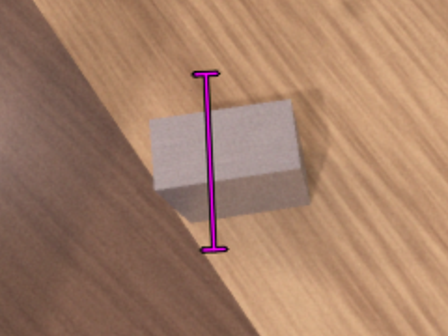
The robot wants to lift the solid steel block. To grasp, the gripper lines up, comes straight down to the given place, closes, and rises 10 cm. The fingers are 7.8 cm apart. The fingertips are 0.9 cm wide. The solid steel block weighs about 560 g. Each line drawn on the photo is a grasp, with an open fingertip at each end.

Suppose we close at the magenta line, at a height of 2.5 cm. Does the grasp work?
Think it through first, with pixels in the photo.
Open fingertips: (205, 73) and (214, 249)
Way in: clear.
The fingers overlap it by 2.1 cm from their tips.
Width at the pads: 2.8 cm
Once gripped, the pads press on it head-on.
Weight: about 560 g
Center of mass: (236, 165), 1.0 cm horizontally from the middle of where it's gripped
The pads can hold that.
Answer: Yes
